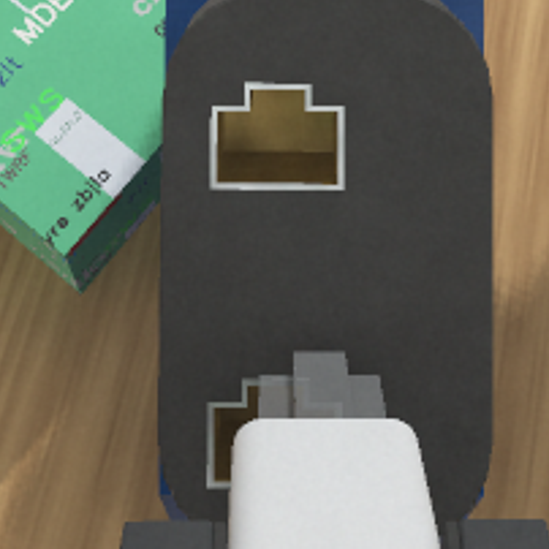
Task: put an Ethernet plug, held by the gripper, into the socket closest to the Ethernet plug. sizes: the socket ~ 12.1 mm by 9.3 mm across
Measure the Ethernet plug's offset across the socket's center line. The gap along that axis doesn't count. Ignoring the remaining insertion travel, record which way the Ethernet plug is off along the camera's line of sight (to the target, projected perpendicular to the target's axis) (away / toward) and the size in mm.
Toward, 4.7 mm
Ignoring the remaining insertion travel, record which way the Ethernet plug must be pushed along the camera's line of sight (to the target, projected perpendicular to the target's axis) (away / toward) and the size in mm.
Away, 4.7 mm
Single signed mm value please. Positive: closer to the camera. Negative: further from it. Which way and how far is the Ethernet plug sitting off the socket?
4.7
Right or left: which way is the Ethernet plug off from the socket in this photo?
It's off to the right.
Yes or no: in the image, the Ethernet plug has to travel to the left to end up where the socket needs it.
Yes
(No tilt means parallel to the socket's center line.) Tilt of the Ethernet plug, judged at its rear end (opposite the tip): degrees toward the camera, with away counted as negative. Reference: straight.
-3.9°
